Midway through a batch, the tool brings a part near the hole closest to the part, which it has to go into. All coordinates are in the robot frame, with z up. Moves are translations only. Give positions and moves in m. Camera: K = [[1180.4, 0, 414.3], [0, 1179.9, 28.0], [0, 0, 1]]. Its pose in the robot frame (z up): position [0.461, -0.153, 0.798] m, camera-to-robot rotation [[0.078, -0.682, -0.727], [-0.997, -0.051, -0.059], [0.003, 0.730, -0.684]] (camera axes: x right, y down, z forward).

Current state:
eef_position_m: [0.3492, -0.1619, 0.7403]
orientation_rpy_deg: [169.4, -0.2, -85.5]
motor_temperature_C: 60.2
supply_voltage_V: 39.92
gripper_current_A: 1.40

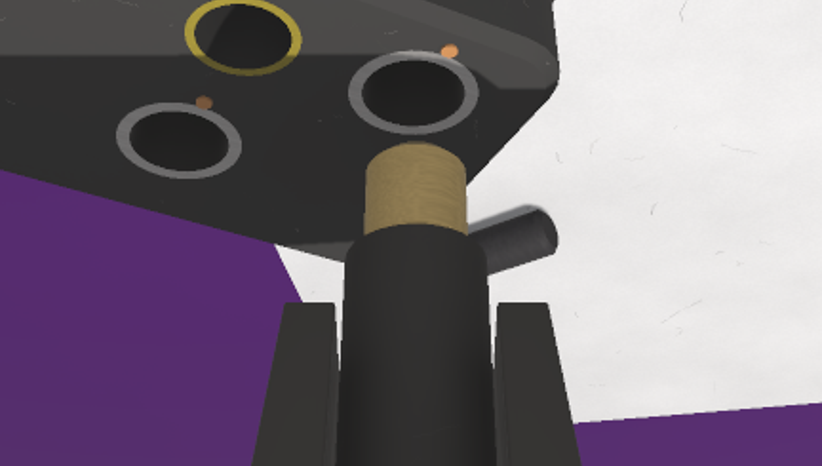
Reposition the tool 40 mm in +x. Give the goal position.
[0.3892, -0.1619, 0.7403]
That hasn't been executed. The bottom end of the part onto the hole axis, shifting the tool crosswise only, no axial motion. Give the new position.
[0.3528, -0.1613, 0.7403]
